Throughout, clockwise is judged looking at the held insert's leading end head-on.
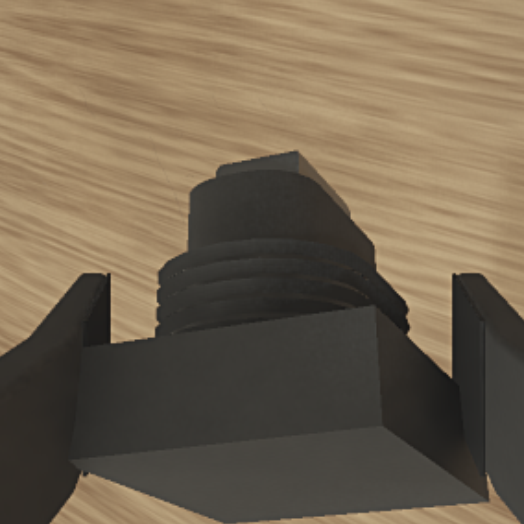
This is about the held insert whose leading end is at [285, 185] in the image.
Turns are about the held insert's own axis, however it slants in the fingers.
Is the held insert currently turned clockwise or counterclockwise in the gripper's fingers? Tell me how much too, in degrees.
Clockwise, 23°
